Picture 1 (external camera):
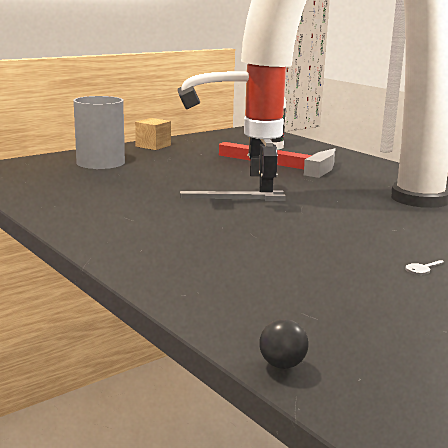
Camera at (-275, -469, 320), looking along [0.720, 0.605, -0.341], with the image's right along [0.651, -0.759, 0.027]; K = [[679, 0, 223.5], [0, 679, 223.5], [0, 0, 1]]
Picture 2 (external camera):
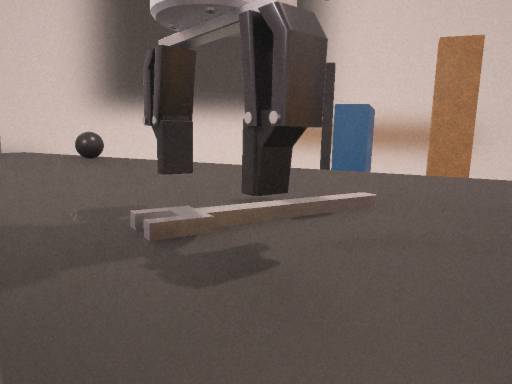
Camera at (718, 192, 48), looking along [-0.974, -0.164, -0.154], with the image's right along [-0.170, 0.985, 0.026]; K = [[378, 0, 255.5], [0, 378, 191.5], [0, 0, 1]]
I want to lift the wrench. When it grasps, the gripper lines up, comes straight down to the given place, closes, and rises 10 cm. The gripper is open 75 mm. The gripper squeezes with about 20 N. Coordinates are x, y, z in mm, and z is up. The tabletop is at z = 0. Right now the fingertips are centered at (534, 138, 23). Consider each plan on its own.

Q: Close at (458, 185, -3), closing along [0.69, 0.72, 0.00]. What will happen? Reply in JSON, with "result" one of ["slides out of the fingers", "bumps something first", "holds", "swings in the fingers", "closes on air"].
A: {"result": "bumps something first"}

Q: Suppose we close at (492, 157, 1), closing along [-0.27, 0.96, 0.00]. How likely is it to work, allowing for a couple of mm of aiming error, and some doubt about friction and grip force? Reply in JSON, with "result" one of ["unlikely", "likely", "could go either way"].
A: {"result": "unlikely"}

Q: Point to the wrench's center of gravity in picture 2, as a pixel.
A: (267, 210)

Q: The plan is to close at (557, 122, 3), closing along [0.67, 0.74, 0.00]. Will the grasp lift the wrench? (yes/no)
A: yes

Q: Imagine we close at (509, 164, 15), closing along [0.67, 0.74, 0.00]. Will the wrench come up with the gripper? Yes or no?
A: No

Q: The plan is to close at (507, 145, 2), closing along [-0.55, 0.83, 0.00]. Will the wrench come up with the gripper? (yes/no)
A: no
